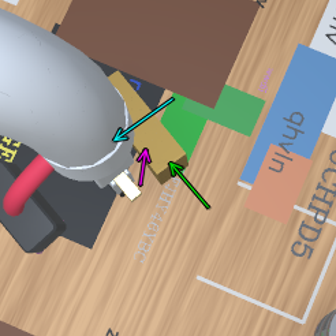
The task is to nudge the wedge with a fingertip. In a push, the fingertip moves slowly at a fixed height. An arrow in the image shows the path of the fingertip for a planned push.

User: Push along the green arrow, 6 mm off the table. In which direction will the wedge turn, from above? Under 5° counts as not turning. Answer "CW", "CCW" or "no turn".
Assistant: no turn
